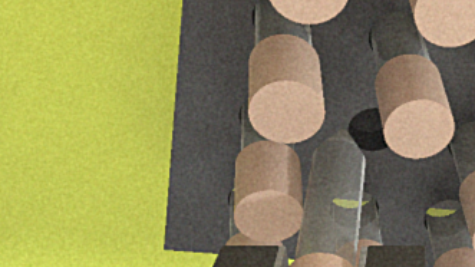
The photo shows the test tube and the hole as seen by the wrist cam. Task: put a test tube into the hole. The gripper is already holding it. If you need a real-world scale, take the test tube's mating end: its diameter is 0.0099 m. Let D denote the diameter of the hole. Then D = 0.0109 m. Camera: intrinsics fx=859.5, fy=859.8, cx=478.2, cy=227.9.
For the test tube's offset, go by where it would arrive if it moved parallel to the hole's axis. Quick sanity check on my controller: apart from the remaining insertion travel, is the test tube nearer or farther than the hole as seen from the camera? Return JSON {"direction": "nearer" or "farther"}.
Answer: {"direction": "nearer"}

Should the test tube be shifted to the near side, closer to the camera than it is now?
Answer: No

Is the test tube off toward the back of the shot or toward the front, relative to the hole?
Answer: Toward the front

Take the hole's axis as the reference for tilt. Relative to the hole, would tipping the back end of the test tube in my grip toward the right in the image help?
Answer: Yes

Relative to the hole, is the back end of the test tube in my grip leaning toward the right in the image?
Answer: No

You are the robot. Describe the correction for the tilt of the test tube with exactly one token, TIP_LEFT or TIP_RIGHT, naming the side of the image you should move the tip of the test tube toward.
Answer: TIP_LEFT

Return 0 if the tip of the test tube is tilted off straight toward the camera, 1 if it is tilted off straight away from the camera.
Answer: 1

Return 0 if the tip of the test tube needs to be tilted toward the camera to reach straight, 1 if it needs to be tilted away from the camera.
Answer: 0

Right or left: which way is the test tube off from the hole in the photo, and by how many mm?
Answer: Left, 6.4 mm
